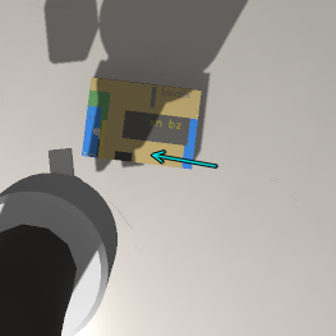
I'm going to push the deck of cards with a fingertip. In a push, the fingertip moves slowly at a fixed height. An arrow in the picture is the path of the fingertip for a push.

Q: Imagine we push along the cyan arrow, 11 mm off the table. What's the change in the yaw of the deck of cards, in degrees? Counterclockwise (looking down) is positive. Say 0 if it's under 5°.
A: -17
